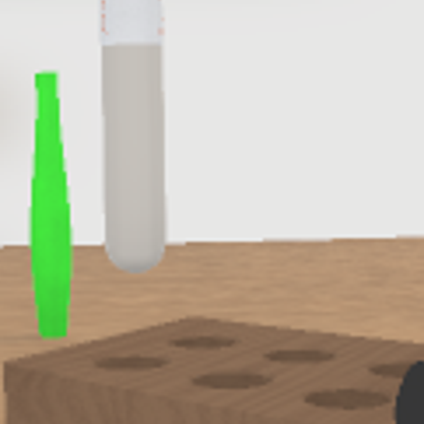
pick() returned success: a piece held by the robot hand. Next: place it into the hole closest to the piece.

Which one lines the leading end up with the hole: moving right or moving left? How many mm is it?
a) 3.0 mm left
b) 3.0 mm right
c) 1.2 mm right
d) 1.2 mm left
d

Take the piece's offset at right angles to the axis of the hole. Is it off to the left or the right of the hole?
right

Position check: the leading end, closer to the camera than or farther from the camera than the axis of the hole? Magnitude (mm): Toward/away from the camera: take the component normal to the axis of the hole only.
Unclear from this view: probably between 10.0 mm closer and 3.0 mm farther. I'd look again from closer, or from another side.
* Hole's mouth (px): [130, 361]
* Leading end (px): [135, 272]
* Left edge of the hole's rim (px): [93, 361]
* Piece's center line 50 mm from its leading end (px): [131, 14]
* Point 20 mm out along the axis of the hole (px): [129, 260]
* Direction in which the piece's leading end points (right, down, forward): [0.02, 1.00, 0.06]
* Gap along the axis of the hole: 17.7 mm
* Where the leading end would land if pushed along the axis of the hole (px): [136, 360]
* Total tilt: 0 degrees
